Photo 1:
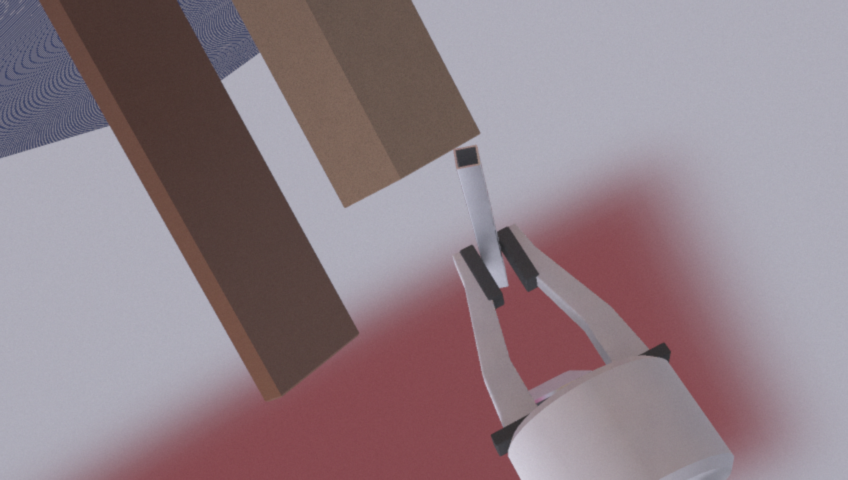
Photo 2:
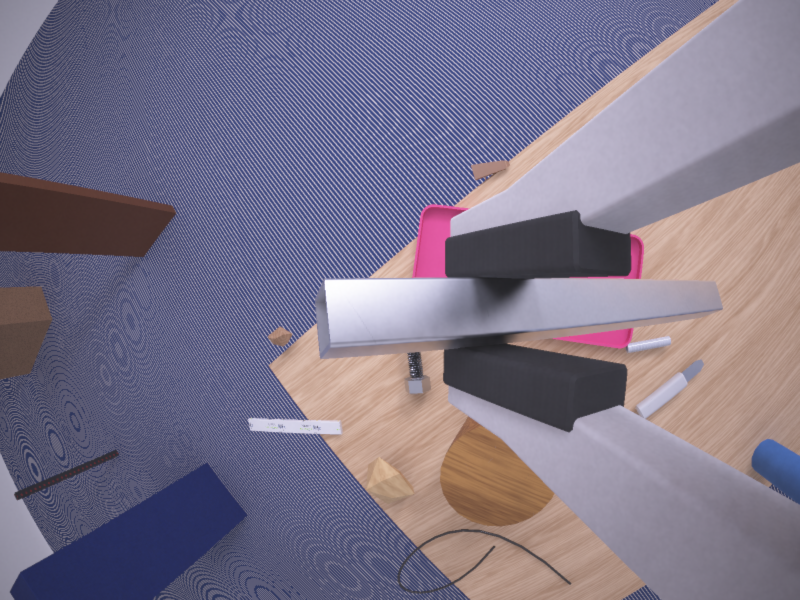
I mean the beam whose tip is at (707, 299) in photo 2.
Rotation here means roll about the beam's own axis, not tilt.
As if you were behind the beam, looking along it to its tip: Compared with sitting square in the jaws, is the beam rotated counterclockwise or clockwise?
Counterclockwise
